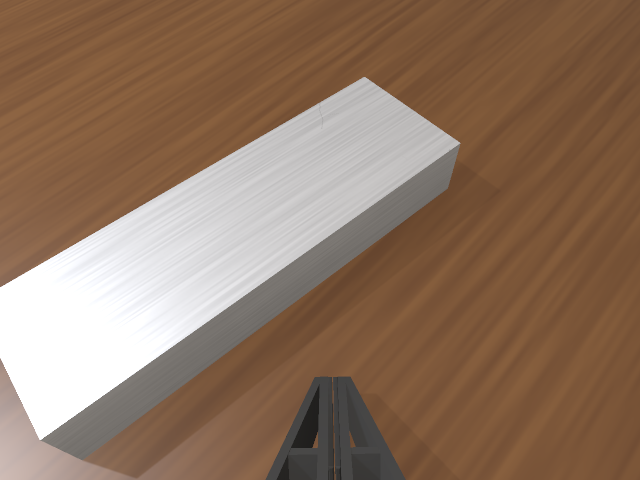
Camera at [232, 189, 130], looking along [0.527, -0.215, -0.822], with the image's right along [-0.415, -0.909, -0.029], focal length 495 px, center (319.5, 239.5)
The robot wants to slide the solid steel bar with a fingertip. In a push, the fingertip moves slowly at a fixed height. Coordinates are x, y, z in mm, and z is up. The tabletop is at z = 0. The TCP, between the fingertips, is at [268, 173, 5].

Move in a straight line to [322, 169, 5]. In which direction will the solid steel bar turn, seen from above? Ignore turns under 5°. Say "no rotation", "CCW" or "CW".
CCW

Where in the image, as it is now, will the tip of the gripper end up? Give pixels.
[270, 231]

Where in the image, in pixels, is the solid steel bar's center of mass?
[246, 236]

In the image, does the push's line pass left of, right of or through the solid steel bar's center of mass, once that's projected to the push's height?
Right of it

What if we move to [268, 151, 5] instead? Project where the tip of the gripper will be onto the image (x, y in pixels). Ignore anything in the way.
[408, 359]
